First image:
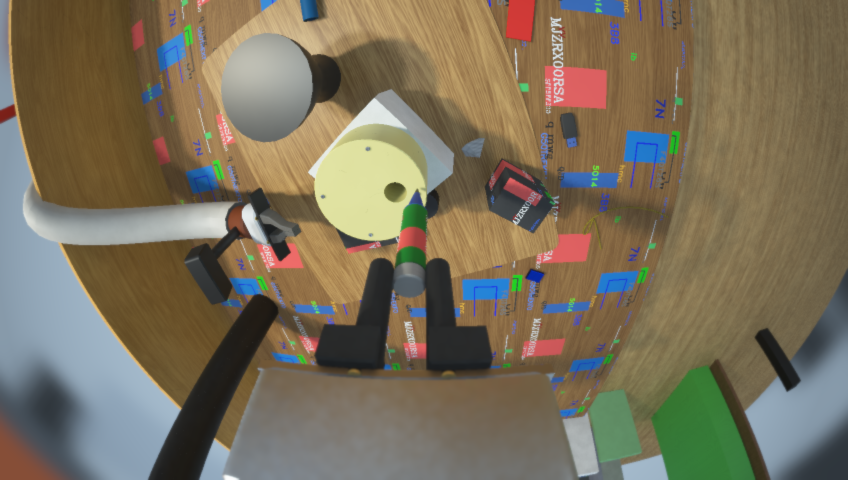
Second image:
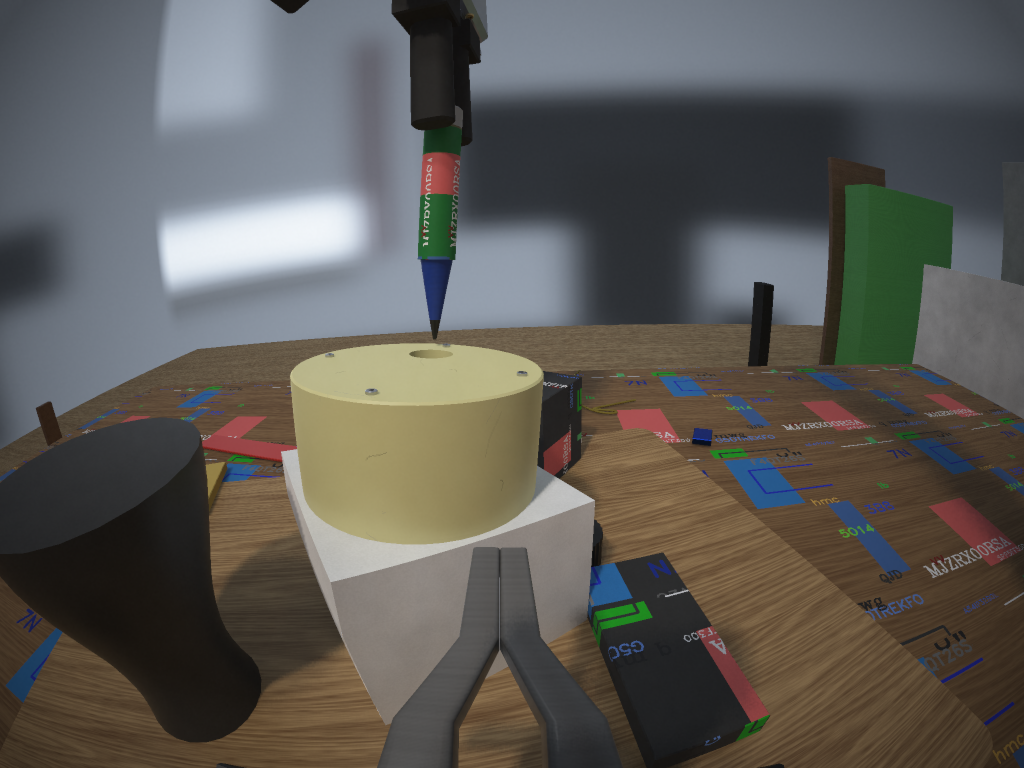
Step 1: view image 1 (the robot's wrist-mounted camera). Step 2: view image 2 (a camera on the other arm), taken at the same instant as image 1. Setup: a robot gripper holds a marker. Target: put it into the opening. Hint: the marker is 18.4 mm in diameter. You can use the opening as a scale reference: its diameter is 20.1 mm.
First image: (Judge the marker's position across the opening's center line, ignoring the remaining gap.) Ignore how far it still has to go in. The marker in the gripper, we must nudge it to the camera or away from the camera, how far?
Away from the camera, 8.0 mm.
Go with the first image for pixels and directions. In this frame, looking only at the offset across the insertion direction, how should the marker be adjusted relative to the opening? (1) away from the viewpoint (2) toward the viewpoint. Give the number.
1
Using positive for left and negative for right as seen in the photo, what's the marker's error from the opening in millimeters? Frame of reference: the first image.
-18.2 mm
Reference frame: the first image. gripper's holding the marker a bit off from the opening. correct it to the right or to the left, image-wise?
to the left
